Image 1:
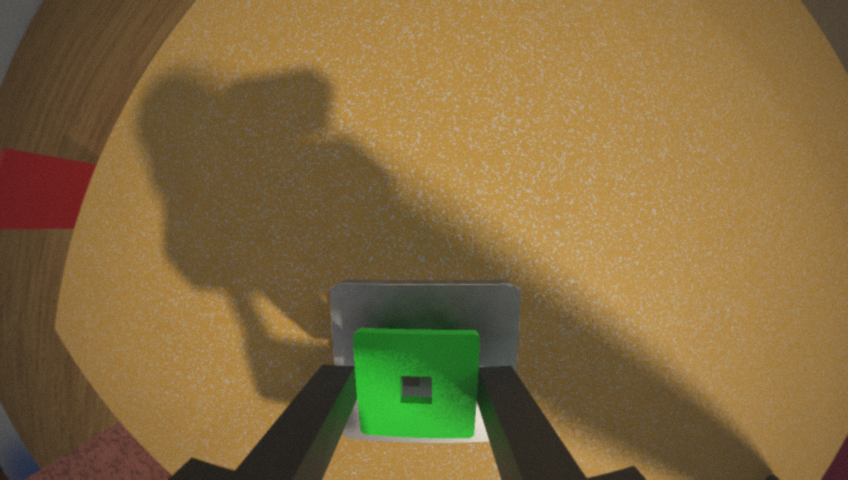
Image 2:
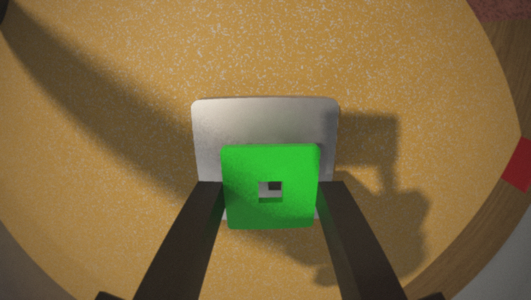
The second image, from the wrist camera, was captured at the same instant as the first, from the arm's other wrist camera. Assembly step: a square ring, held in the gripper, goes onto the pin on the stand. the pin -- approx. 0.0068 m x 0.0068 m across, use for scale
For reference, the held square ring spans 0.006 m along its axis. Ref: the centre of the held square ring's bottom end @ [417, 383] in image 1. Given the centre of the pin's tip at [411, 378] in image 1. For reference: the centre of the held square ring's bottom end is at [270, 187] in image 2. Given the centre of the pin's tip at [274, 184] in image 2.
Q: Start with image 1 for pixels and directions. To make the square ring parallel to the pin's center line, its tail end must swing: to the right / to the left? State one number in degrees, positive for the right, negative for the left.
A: +1
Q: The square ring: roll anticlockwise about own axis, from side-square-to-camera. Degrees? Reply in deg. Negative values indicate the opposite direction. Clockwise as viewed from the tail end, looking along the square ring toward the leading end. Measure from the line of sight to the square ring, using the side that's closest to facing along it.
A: +8
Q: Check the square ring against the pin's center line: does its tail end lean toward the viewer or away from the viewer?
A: away
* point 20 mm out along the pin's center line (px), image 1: [407, 402]
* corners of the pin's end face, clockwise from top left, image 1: [402, 371], [419, 371], [420, 386], [403, 386]
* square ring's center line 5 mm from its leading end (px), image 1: [416, 389]
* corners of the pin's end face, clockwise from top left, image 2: [268, 179], [281, 178], [281, 190], [268, 190]
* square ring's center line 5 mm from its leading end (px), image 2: [270, 191]
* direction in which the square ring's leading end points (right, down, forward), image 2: [-0.03, -0.30, 0.95]
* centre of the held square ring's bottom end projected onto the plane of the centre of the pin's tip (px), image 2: [270, 183]
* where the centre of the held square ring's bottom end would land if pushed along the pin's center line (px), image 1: [417, 380]
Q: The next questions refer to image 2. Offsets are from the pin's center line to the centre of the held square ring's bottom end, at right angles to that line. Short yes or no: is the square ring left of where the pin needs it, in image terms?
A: Yes
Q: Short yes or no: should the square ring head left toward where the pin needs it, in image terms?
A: No
